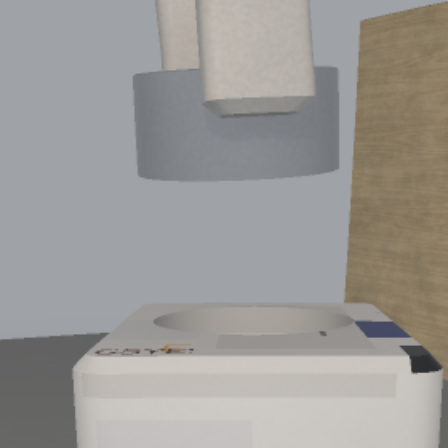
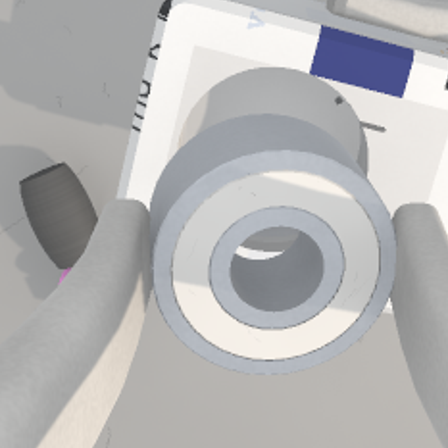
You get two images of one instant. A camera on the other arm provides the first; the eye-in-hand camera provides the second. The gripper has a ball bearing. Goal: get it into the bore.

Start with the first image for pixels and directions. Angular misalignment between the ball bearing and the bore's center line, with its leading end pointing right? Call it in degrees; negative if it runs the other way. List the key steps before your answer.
Leading end at (238, 168)
10 mm back along its center line: (236, 111)
If it were straight, that would be at (238, 112)
The difference has a component of 1.9 px left
At about 5.83 px/mm, that's 1.9 / 5.83 = 0.3 mm
Its back end leans asin(0.3 / 10) = 2° that way, so its leading end points right
=> 2
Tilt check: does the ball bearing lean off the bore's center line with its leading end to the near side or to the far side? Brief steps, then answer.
If it were straight, the ball bearing would be seen about 93° from end-on
It's seen about 84° from end-on
Its back end leans 93 - 84 = 9° to the near side, so its leading end points to the far side
=> far side
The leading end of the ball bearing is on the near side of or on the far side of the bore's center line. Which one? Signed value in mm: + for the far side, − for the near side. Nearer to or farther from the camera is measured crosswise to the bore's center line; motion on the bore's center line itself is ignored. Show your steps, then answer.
The first image: leading end at (238, 168), bore at (253, 319)
The second image: leading end at (260, 221), bore at (272, 161)
Let g be the gap along the axis, d the offset away from the first image's camera, and s the offset to the right in the first image
s ≈ -2.6 mm
In the first image it looks 26.2 mm out along the axis: 0.99 g + 0.14 d = 26.2
In the second image it looks -1.8 mm across the axis (right is positive): -0.97 d + 0.22 s = -1.8
Solving: g = 26.3 mm, d = 1.3 mm
=> 1.3
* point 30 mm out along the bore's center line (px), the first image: (253, 147)
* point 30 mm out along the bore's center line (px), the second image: (272, 215)
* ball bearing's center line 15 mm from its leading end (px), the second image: (274, 262)
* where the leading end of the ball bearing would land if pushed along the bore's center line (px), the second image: (262, 173)
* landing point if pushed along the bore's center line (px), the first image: (238, 318)
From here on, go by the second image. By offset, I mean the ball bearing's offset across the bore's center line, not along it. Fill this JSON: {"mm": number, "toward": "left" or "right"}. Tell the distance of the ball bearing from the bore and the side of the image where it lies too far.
{"mm": 1.7, "toward": "left"}
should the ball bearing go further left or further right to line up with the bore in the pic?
further right
